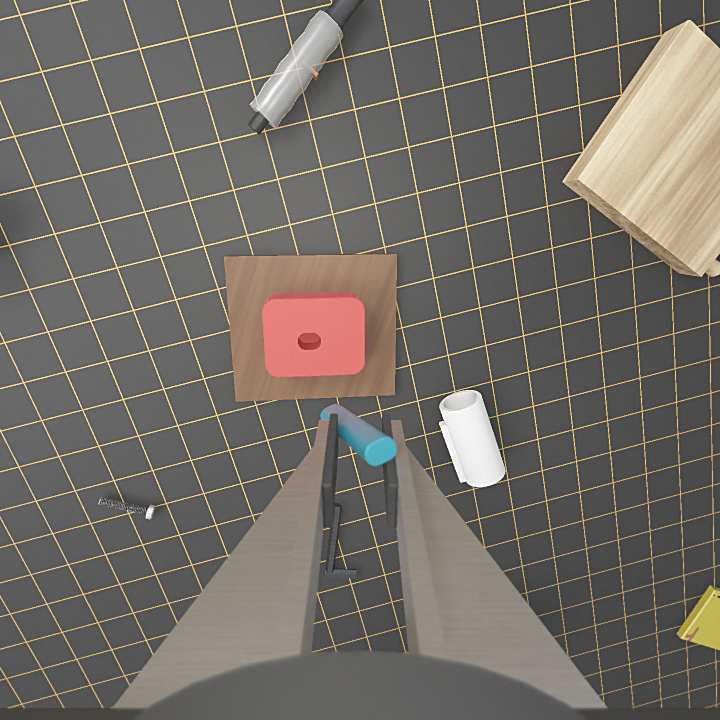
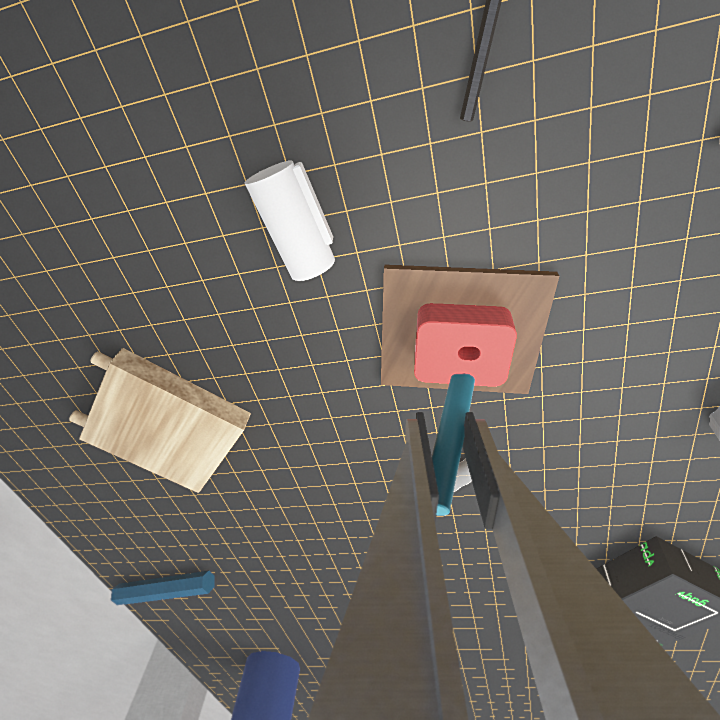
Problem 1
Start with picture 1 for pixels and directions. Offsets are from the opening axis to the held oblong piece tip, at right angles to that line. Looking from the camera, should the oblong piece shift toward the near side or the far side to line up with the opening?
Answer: Near side
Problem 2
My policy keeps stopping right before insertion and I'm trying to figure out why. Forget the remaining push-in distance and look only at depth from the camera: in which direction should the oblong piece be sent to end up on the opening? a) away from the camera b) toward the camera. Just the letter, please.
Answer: b
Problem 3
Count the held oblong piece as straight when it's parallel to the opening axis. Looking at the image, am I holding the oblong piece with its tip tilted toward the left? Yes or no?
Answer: Yes
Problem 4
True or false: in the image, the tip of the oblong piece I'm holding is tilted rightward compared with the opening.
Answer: False
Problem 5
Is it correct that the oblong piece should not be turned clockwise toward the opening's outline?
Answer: No
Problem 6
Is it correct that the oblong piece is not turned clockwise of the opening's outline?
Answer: Yes
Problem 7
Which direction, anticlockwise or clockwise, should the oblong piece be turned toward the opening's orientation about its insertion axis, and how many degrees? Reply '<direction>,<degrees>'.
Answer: clockwise,20
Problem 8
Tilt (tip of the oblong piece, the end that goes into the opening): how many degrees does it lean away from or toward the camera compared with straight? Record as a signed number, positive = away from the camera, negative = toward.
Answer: 11°
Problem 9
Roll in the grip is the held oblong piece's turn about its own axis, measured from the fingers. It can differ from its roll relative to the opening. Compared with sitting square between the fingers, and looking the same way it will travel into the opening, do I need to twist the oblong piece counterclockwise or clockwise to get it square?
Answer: clockwise
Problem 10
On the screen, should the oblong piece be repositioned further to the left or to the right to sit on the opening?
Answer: It should be repositioned further to the left.
